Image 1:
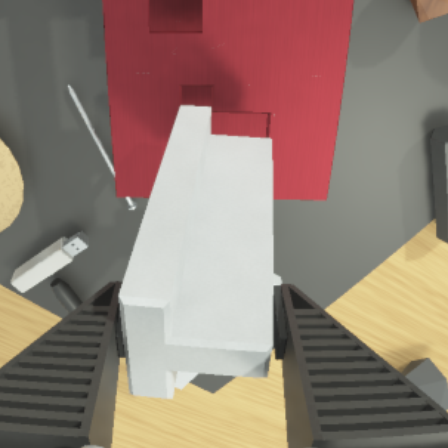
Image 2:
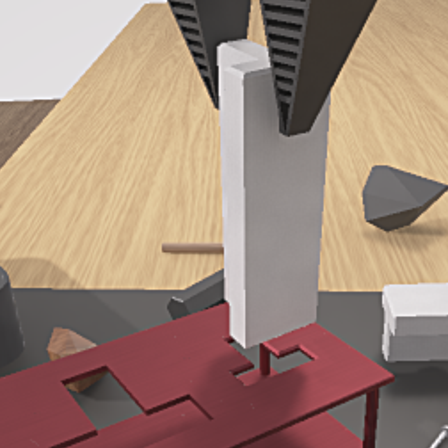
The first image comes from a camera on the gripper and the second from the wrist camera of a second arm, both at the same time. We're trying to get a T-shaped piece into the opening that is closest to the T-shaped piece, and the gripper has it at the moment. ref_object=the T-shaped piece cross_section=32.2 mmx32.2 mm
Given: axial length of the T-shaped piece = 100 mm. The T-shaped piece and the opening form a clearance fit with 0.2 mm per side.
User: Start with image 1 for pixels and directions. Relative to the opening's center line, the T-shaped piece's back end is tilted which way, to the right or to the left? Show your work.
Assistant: Tip at [225, 147]
50 mm back along its center line: [214, 228]
If it were straight, that would be at [230, 233]
The difference has a component of 15.8 px to the left
At about 3.51 px/mm, that's 15.8 / 3.51 = 4.5 mm
Its back end leans asin(4.5 / 50) = 5° that way, so its tip points to the right
Answer: Left
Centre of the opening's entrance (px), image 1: [224, 127]
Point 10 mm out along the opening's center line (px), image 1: [225, 139]
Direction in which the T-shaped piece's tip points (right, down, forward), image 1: [0.10, -0.57, 0.82]
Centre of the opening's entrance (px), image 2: [259, 352]
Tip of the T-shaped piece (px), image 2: [258, 317]
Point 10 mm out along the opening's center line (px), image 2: [258, 331]
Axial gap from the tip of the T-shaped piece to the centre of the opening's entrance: 16.5 mm
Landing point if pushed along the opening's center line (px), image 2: [259, 352]
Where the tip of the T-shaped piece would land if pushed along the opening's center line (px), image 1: [224, 127]
